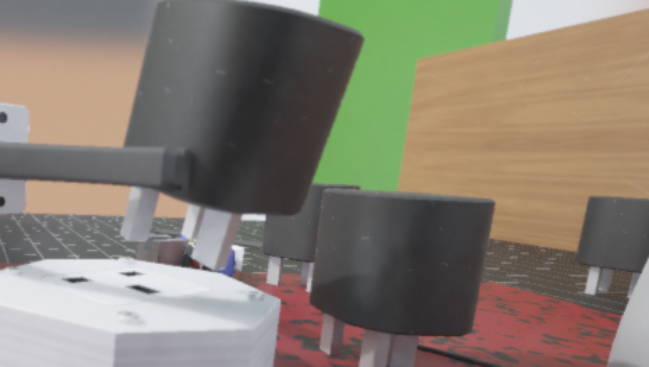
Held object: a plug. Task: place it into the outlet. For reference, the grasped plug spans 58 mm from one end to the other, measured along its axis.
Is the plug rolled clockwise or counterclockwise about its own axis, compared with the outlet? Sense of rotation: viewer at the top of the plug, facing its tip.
Clockwise
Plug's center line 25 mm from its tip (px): (215, 159)

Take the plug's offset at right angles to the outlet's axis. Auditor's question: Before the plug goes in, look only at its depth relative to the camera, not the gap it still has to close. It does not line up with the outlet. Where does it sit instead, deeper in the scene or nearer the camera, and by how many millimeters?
Nearer the camera, 13 mm

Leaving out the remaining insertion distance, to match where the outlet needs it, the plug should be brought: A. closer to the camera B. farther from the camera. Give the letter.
B

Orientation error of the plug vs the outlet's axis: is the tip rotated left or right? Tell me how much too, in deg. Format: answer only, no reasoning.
10 degrees left

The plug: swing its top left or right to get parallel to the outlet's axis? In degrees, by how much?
10 degrees left
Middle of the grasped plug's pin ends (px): (187, 252)
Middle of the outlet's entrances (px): (125, 283)
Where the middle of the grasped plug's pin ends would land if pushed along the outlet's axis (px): (183, 299)

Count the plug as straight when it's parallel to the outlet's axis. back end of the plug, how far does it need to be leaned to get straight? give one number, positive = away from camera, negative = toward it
+9°

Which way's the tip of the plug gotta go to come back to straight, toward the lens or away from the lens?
Toward
